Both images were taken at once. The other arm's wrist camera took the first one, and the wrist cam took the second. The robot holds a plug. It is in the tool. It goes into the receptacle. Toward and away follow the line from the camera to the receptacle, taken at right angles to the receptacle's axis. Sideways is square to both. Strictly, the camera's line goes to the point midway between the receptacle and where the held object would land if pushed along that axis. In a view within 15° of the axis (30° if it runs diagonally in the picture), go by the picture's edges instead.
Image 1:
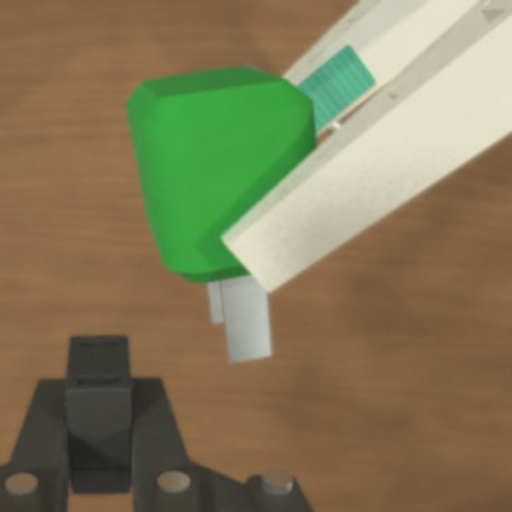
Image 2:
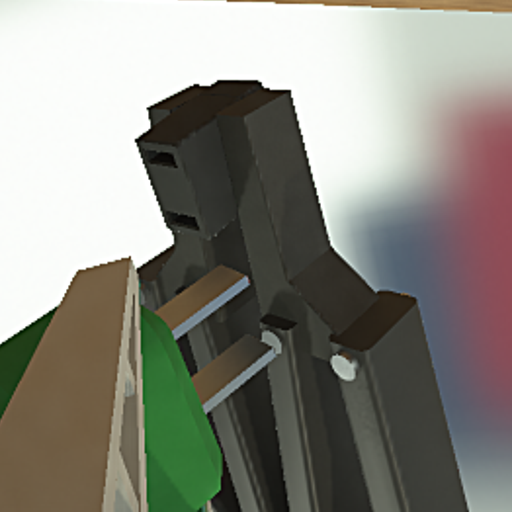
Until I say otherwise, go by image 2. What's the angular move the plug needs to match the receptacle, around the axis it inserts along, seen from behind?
3 degrees clockwise
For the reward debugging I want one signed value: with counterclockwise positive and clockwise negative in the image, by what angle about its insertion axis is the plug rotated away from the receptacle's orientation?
3°
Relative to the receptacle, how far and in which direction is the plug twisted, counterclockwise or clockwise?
It's twisted 3° counterclockwise.
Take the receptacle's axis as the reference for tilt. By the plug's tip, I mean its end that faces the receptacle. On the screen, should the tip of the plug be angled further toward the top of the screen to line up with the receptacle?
Yes
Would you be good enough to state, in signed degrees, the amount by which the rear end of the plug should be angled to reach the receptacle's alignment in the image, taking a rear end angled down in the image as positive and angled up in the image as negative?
+6°
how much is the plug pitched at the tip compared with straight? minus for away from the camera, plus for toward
+9°
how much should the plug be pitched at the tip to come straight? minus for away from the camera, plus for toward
-9°
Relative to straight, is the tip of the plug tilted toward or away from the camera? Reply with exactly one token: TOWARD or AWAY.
TOWARD
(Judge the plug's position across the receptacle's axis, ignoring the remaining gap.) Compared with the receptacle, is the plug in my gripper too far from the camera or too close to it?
It's too close to the camera.
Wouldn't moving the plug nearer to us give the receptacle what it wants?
No
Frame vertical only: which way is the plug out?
Toward the bottom
